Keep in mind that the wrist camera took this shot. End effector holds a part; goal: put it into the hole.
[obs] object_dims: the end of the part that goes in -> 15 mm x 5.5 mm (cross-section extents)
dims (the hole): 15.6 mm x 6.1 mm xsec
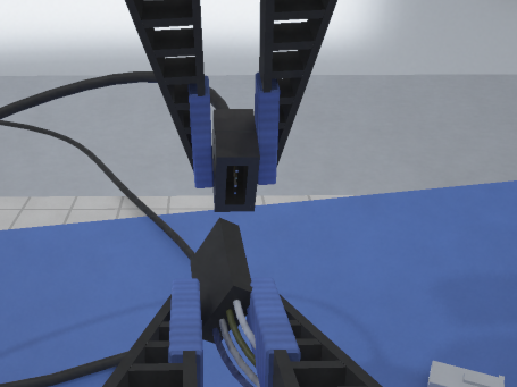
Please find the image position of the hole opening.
(236, 185)
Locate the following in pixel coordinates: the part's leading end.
(213, 242)
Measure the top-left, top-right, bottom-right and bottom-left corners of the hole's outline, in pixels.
(227, 165), (248, 165), (244, 204), (224, 204)
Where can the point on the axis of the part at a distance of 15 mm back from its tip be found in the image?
(220, 282)
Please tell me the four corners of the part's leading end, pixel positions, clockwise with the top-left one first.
(219, 216), (238, 224), (208, 267), (190, 260)
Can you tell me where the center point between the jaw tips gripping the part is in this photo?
(222, 302)
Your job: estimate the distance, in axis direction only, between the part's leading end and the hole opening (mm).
30.3
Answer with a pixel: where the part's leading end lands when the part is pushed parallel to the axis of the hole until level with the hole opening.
(209, 163)
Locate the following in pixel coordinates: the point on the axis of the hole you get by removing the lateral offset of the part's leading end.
(243, 264)
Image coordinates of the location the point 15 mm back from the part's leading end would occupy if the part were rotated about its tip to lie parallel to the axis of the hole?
(216, 290)
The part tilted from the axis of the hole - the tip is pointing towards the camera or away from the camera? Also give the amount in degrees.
11° away
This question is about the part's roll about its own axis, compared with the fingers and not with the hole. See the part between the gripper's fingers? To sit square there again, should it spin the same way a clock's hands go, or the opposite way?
It should spin the opposite way to a clock's hands, by 29°.
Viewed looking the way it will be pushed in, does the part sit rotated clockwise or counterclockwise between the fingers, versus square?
clockwise
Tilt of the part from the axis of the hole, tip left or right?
Left
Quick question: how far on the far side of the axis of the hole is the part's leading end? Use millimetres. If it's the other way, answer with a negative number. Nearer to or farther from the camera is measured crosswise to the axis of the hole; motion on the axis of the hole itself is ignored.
-9.4
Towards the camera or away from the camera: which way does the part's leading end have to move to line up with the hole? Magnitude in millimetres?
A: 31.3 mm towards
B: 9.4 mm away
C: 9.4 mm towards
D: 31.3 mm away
B
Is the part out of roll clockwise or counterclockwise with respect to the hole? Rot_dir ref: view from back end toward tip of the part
Clockwise
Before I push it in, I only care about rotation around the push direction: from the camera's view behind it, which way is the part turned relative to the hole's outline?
Clockwise
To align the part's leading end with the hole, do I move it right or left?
Right
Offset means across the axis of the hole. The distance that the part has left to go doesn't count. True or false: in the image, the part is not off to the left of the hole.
False
